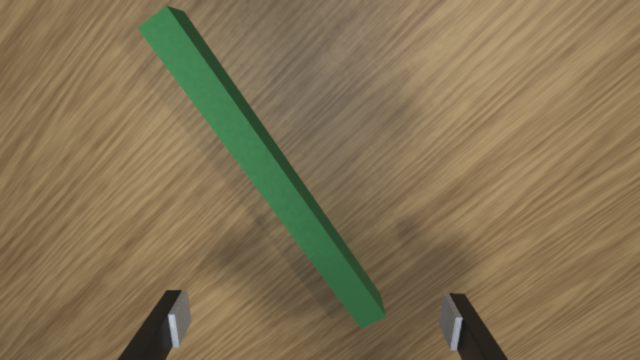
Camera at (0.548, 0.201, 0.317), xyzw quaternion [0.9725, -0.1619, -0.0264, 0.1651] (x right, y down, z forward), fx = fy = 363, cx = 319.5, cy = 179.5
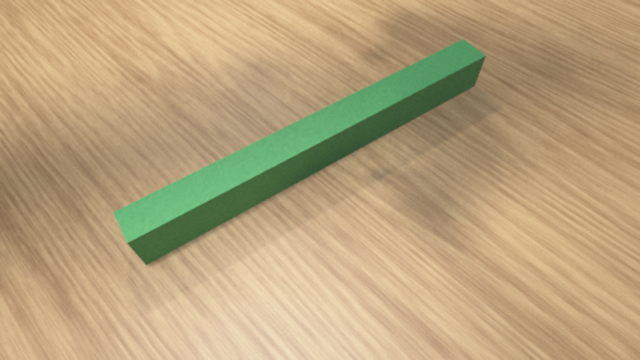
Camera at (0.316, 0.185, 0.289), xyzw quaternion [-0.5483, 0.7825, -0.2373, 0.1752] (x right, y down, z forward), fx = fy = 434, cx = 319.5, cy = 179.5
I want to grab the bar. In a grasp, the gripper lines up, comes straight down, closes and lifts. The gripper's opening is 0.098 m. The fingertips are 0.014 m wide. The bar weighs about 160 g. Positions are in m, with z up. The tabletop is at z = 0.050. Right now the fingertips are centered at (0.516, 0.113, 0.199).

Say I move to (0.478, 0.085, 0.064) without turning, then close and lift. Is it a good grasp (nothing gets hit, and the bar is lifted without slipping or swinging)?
No

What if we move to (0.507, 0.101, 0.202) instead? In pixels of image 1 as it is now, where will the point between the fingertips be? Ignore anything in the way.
(304, 342)

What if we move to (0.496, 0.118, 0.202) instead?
(262, 316)
